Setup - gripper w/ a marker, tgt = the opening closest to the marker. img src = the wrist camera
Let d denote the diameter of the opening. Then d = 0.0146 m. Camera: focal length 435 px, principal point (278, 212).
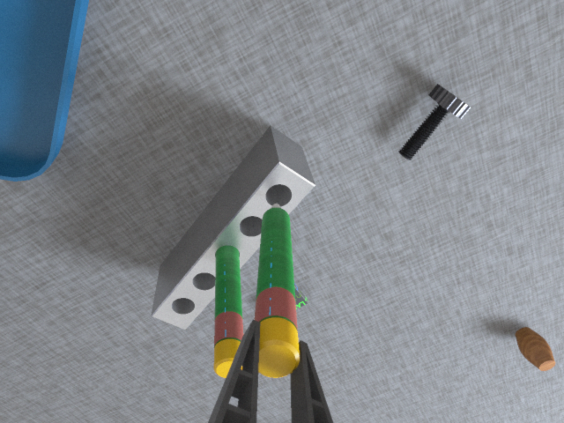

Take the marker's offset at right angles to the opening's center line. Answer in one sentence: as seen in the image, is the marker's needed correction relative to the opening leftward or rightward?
Its needed correction is rightward.

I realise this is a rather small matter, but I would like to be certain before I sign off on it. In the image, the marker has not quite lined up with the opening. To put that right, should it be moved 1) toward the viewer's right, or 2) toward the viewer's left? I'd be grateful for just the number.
1

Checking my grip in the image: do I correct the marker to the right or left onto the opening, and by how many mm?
Right, 2 mm

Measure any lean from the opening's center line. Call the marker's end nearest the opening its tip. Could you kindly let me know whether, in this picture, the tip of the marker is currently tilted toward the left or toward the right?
The tip is tilted toward the right.

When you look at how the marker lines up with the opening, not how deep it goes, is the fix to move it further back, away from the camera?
No

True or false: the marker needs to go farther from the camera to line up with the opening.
False

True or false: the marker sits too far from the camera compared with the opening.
True

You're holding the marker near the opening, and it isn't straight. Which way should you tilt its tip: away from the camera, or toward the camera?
toward

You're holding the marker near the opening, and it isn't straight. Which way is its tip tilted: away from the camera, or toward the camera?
away
